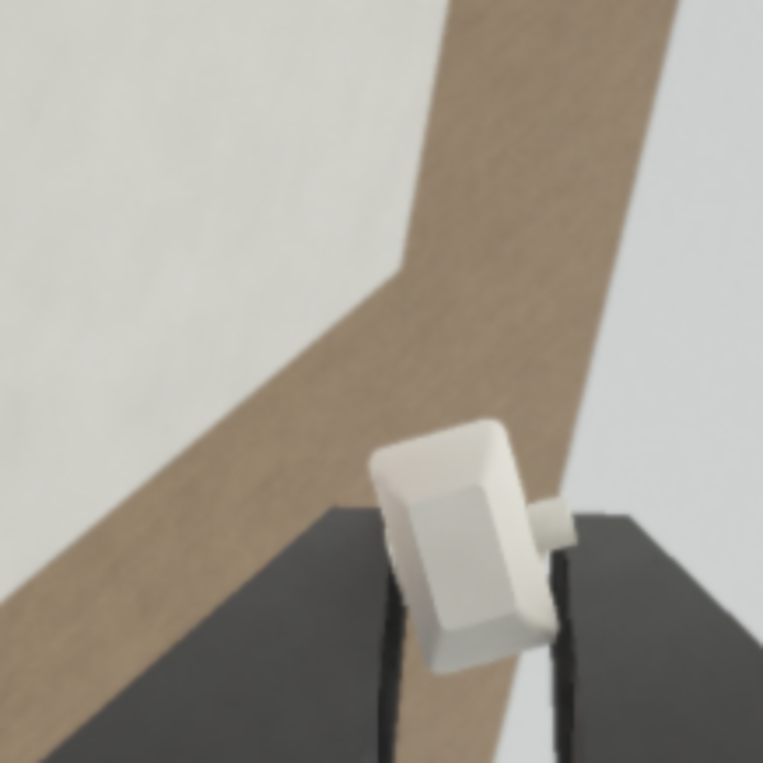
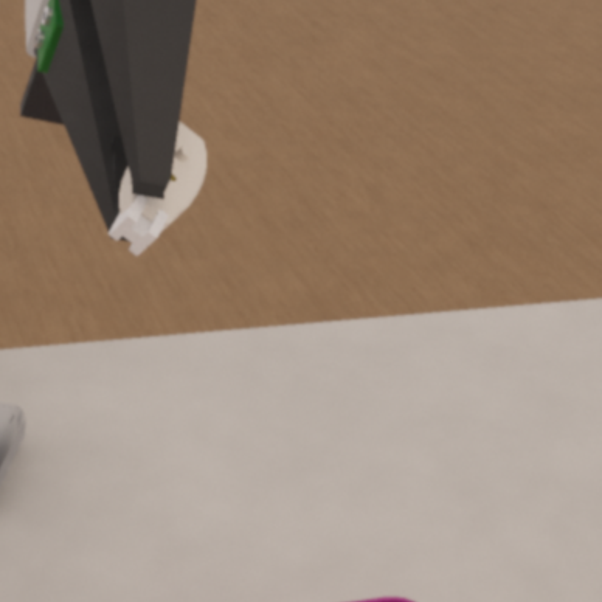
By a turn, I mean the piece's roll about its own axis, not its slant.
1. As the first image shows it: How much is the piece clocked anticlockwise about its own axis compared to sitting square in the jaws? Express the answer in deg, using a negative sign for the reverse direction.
17.1

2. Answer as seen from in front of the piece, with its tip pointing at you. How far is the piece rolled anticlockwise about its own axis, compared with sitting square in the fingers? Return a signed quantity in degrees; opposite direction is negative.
-17.1

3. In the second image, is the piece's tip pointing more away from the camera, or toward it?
Toward

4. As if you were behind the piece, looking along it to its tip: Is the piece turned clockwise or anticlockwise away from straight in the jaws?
Anticlockwise
